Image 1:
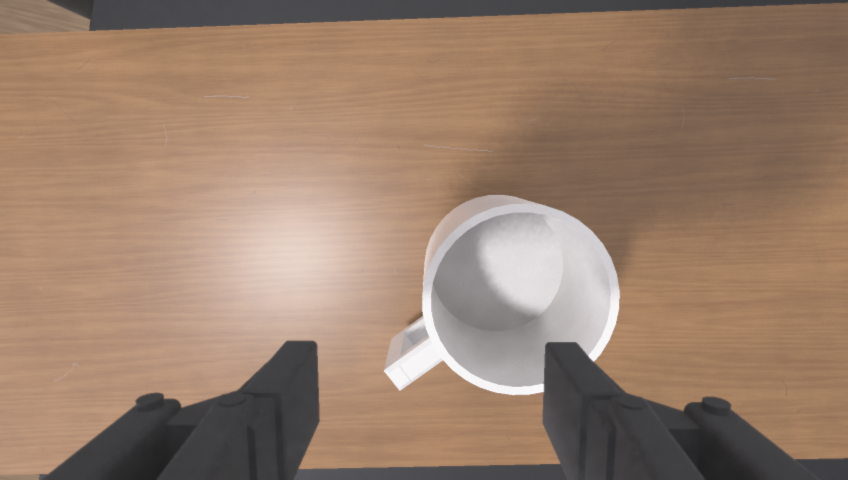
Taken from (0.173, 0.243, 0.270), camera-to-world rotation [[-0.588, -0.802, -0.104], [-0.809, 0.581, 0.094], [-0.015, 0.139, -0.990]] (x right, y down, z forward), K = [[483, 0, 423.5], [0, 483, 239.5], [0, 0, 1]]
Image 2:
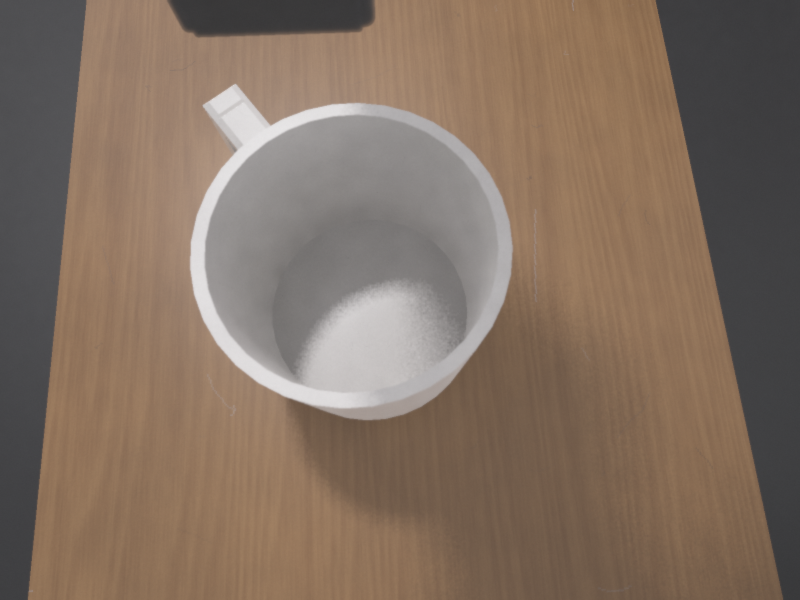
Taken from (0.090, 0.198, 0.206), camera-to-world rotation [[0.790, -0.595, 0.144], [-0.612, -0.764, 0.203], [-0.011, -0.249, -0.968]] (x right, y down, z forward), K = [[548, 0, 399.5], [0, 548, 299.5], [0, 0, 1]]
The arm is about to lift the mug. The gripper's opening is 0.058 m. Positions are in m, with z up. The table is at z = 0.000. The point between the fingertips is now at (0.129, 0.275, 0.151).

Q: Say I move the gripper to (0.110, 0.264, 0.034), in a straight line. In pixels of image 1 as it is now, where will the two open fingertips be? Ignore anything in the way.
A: (413, 300) and (529, 301)

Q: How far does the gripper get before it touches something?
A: About 0.109 m

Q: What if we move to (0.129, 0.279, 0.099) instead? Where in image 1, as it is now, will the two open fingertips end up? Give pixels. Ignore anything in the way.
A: (343, 327) and (501, 328)

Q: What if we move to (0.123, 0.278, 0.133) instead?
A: (339, 379) and (534, 380)

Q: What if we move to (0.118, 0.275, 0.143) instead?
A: (351, 402) and (560, 403)

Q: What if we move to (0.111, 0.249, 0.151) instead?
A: (440, 382) and (666, 383)
